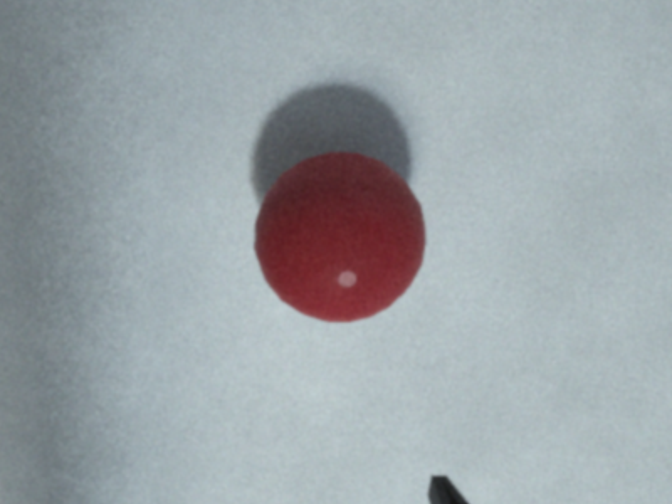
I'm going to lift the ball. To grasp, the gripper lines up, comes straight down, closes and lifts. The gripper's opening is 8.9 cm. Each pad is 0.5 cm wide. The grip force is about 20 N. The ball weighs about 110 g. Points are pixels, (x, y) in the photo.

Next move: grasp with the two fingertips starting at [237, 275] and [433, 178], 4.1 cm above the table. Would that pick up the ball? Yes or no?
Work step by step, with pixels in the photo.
Way in: clear.
The fingers overlap it by 3.0 cm from their tips.
Width at the pads: 6.8 cm
Once gripped, the pads press on it about 15° from head-on.
Weight: about 110 g
Center of mass: [338, 237], 0.7 cm horizontally from the middle of where it's gripped
The pads can hold that.
Answer: Yes
